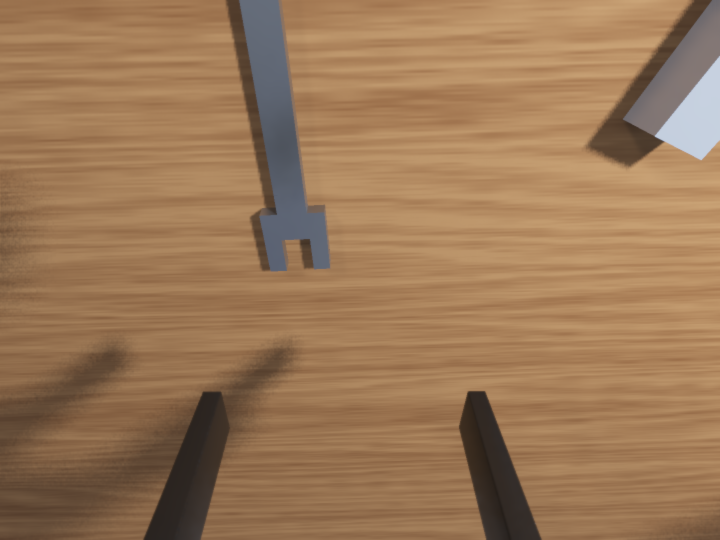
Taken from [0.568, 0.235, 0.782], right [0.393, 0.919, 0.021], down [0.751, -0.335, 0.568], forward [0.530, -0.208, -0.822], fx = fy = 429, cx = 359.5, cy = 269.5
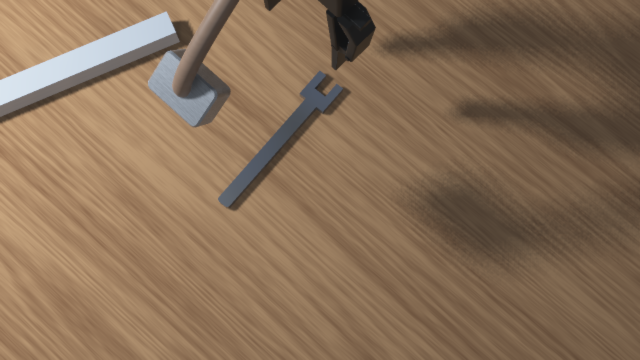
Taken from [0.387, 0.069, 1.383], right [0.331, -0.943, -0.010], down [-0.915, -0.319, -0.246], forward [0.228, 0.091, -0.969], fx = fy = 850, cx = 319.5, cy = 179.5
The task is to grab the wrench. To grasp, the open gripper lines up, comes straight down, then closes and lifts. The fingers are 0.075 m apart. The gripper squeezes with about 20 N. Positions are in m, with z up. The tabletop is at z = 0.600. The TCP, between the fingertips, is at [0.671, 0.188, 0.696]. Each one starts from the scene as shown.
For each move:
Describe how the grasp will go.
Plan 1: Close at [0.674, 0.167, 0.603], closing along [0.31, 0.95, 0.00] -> It's held firmly, and lifts cleanly.
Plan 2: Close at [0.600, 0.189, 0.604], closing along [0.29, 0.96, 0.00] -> It's held firmly, and lifts cleanly.
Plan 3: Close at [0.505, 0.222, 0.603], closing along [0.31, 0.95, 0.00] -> The fingers miss it, and close on air.
